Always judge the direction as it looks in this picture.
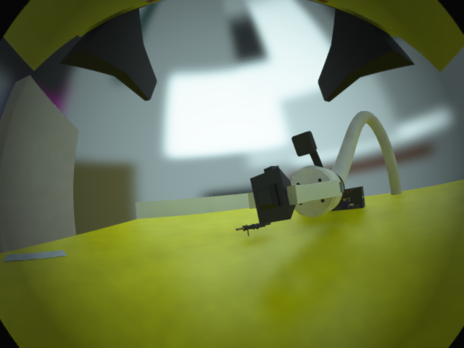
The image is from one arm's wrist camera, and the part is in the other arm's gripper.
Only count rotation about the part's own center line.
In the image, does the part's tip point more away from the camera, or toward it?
toward
